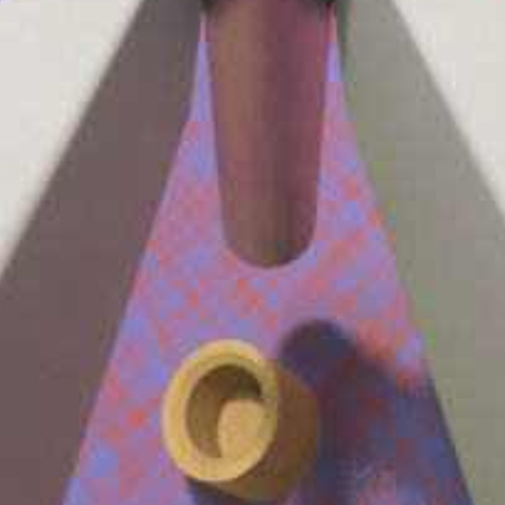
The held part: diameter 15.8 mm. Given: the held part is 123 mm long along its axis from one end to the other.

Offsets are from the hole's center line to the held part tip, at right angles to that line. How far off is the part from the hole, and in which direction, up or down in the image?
21.0 mm up
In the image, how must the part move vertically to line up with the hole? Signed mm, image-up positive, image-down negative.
-21.0 mm
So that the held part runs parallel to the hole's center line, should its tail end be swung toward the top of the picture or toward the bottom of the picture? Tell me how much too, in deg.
down, 2 degrees
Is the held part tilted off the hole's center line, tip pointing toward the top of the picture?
no
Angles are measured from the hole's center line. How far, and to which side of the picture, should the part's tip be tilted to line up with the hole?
24° to the right
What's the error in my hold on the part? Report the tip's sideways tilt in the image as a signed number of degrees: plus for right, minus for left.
-24°
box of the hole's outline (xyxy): [180, 361, 260, 457]
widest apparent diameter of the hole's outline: 97 px
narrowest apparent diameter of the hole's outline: 78 px
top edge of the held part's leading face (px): (268, 178)
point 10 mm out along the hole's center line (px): (194, 394)
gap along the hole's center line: 27.1 mm
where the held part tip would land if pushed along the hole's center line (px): (326, 275)
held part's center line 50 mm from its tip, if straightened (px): (116, 85)
